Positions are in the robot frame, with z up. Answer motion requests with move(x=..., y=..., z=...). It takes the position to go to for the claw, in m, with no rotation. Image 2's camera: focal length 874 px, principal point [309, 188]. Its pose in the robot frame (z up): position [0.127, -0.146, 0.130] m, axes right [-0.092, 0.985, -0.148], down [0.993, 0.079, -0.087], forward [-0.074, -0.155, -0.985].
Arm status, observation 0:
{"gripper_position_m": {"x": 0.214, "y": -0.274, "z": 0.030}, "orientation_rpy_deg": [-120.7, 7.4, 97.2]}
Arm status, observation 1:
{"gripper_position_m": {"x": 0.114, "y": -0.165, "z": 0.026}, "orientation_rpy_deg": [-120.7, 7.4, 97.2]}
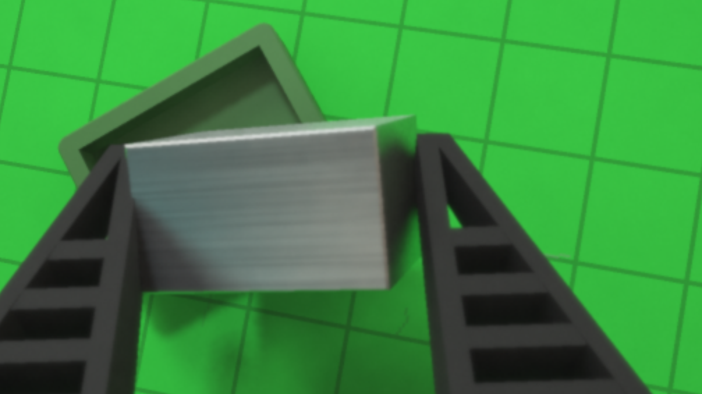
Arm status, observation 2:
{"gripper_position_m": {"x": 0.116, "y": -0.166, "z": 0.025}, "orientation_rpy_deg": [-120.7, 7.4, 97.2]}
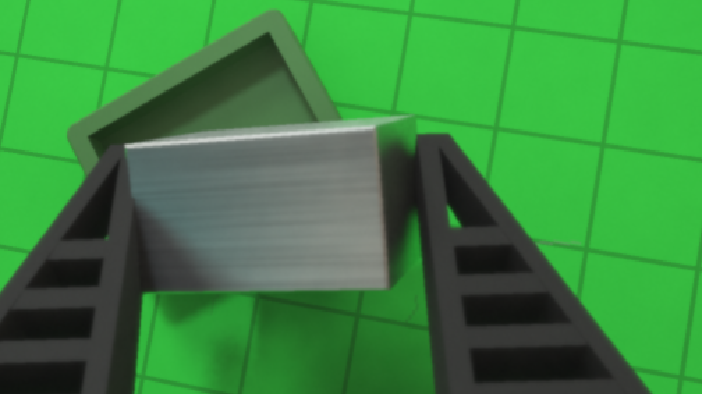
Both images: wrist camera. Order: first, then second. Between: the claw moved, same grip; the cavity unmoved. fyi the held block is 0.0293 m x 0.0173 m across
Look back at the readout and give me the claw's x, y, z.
{"x": 0.116, "y": -0.166, "z": 0.025}
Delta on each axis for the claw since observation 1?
{"x": 0.002, "y": -0.001, "z": -0.001}
